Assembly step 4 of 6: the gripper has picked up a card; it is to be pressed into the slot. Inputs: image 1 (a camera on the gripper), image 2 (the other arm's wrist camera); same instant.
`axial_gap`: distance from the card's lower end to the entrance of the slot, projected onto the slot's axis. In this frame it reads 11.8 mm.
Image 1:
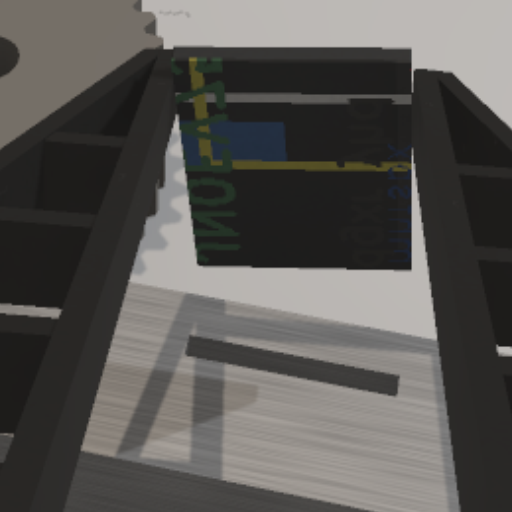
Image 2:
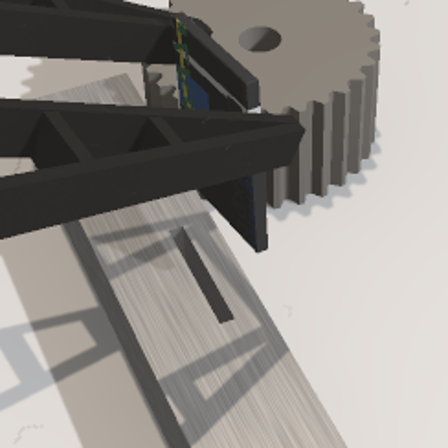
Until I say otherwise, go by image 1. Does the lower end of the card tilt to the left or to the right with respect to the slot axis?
Right

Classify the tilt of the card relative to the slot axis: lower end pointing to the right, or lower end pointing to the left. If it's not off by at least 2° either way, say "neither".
Right

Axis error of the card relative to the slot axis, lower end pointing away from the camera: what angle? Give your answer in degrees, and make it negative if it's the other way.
-1
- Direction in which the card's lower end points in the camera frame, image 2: [0.07, 0.70, 0.71]
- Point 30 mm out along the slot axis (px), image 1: (305,193)
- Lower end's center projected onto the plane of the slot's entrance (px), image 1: (298,324)
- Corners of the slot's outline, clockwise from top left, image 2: (168,230), (182,226), (235,318), (219,323)
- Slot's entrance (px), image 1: (291,365)

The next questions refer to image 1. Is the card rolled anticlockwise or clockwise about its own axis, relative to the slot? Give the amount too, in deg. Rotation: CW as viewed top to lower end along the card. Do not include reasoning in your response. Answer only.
7° anticlockwise

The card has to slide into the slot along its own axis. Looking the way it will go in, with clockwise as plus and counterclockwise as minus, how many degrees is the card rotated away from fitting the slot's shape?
-7°
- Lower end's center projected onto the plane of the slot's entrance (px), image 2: (229,263)
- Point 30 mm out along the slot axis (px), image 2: (190,139)

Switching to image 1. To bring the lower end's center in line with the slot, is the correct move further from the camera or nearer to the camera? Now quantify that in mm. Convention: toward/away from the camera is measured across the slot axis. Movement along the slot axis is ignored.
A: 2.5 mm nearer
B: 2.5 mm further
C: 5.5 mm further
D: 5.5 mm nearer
D

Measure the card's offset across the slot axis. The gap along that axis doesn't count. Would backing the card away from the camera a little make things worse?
Yes
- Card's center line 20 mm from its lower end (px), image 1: (296,137)
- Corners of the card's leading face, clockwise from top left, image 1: (199,252), (411,256), (411,271), (197,267)
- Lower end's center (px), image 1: (304,262)
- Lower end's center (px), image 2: (227,214)
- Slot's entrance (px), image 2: (200,273)
